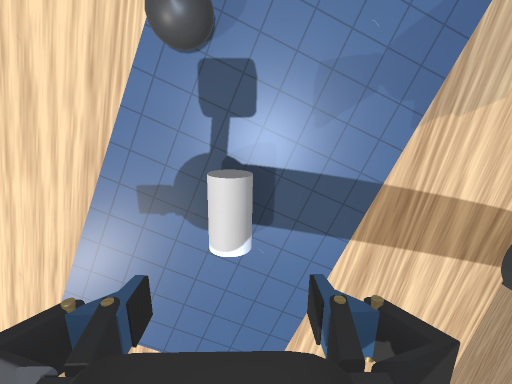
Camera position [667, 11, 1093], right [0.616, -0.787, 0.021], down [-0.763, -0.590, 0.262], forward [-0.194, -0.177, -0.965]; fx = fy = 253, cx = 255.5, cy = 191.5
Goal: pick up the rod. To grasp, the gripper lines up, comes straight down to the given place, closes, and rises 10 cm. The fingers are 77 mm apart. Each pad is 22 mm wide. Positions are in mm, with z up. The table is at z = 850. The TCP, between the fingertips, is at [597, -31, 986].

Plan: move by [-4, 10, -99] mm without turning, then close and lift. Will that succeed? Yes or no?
No

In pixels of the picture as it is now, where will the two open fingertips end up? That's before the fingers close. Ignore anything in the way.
[182, 217] and [271, 217]

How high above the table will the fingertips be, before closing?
37 mm

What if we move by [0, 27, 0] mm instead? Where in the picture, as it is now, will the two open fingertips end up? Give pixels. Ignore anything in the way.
[100, 265] and [264, 264]

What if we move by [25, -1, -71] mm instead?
[207, 209] and [310, 209]

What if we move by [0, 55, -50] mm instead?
[107, 199] and [227, 199]
